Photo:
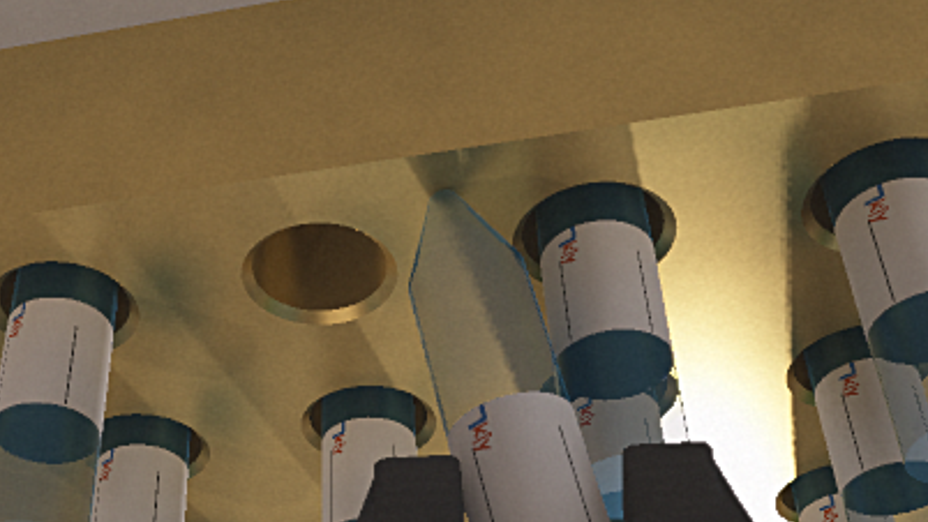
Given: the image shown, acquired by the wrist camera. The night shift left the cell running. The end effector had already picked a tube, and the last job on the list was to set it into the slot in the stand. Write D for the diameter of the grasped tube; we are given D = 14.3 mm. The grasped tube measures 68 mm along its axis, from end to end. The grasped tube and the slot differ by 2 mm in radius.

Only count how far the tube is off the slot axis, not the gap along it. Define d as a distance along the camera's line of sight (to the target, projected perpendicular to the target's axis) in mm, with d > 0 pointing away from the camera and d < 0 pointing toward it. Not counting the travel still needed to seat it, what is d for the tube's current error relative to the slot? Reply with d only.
-14.5
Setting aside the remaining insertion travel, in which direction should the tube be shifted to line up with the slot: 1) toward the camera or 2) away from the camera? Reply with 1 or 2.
2
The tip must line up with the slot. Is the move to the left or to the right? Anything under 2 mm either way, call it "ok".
left
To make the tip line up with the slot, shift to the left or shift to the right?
left
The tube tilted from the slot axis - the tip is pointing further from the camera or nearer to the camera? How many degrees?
3 degrees nearer
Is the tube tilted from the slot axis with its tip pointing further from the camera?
no
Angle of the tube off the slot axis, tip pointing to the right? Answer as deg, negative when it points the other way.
-10
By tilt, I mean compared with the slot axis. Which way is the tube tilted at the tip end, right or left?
Left
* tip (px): (442, 199)
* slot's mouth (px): (319, 276)
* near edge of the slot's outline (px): (315, 230)
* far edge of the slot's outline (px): (323, 318)
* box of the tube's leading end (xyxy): [428, 189, 456, 208]
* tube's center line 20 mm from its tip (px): (480, 326)
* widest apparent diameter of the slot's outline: 135 px
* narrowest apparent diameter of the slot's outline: 88 px
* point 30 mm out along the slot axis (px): (318, 464)
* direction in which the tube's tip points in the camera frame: [-0.16, -0.81, 0.56]
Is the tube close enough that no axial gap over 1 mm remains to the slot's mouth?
yes
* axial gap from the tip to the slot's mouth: 0.5 mm
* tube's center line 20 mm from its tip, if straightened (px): (451, 324)
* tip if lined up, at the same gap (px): (319, 278)
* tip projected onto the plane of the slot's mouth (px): (442, 196)
